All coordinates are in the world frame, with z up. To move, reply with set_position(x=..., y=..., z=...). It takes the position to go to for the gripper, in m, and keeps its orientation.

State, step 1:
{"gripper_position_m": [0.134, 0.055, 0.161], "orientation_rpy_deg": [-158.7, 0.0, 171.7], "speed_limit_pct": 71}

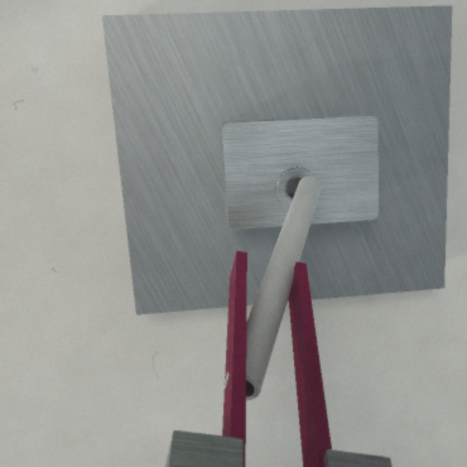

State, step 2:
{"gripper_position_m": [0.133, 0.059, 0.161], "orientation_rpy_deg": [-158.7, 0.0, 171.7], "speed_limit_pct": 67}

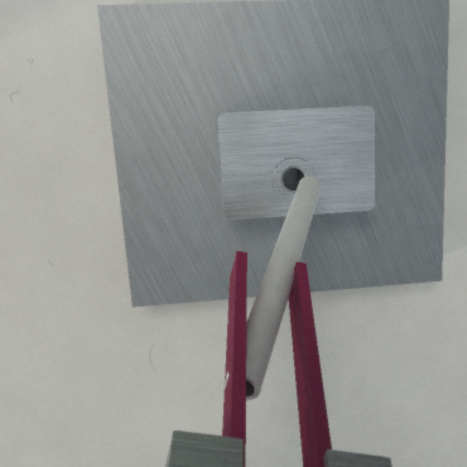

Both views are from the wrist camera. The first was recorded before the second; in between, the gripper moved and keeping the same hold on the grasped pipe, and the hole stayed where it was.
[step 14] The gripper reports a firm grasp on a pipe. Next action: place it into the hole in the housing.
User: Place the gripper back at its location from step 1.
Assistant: set_position(x=0.134, y=0.055, z=0.161)

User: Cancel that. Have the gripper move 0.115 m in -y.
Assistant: set_position(x=0.133, y=-0.056, z=0.161)
